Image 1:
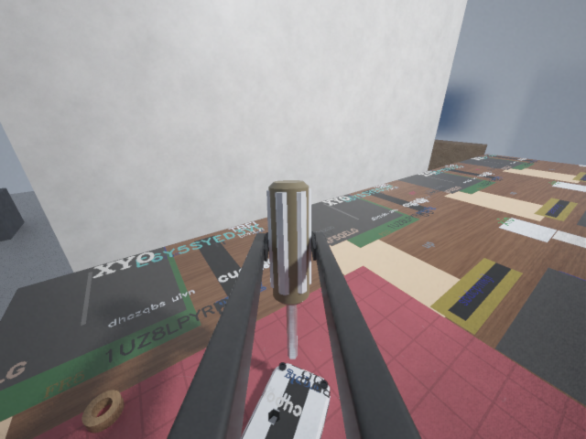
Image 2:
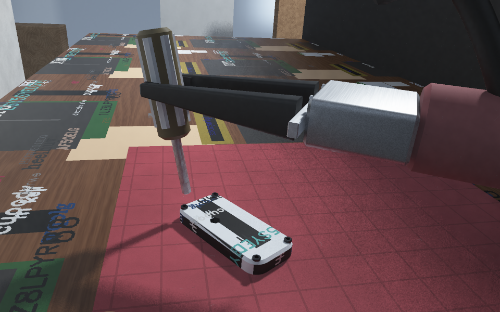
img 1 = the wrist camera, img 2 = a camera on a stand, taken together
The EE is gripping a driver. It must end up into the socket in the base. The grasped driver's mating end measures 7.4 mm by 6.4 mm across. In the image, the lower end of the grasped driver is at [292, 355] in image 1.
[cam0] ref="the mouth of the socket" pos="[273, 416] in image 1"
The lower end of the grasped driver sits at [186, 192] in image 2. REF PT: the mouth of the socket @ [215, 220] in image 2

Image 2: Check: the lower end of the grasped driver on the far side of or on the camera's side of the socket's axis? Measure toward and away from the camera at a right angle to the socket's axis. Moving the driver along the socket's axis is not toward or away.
Far side
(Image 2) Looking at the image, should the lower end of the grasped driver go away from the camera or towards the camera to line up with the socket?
Towards
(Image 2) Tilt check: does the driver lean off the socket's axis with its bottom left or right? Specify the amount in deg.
10° right
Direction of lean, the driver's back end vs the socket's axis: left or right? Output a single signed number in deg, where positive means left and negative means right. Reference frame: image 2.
10
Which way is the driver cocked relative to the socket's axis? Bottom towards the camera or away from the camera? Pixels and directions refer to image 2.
Towards
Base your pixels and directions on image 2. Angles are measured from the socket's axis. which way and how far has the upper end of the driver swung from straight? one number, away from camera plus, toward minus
+5°
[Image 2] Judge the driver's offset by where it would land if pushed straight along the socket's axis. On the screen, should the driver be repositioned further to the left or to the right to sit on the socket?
It should be repositioned further to the right.
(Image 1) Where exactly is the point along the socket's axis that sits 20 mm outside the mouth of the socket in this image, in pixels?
[272, 397]
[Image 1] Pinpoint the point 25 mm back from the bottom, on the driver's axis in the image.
[291, 326]
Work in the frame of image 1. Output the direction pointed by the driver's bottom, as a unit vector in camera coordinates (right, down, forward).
[0.02, 0.97, 0.23]
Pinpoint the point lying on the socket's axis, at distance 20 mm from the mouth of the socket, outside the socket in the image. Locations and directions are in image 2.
[215, 197]
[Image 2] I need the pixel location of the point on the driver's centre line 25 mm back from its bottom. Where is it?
[180, 164]
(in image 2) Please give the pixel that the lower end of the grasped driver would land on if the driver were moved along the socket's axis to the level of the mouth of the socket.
[187, 203]
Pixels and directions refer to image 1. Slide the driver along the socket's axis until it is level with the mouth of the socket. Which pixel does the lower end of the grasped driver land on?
[292, 364]
